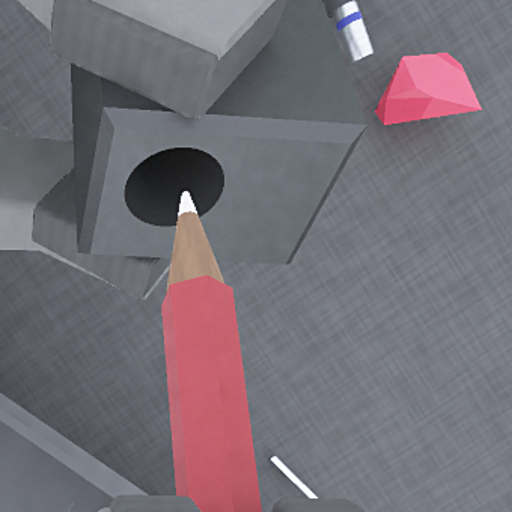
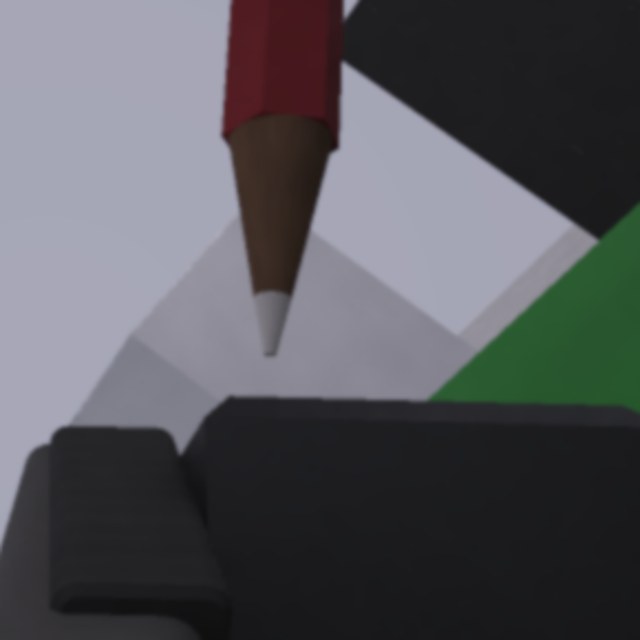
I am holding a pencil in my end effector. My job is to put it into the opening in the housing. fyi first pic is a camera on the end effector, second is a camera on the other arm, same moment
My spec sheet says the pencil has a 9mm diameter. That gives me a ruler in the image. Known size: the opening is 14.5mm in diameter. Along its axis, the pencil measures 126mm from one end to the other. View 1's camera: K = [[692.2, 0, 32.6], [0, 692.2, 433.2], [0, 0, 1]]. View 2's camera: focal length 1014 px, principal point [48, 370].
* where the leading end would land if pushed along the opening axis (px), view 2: [273, 438]
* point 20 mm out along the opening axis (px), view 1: [188, 294]
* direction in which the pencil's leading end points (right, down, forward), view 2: [-0.11, 0.95, -0.30]
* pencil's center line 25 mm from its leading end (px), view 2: [284, 52]
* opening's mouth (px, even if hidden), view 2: [338, 440]
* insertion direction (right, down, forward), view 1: [0.00, -0.87, 0.50]
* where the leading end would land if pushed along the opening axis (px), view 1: [180, 163]
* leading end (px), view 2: [269, 354]

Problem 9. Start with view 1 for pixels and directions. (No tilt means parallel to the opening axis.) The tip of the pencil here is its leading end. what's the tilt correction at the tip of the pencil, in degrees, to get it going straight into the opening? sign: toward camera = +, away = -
-4.8°

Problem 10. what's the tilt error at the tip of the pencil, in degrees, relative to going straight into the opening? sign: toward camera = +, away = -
+4.8°
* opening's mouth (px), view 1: [173, 189]
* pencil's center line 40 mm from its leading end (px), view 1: [213, 466]
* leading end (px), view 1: [185, 193]

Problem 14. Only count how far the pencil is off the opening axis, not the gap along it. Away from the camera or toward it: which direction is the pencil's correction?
Away from the camera.
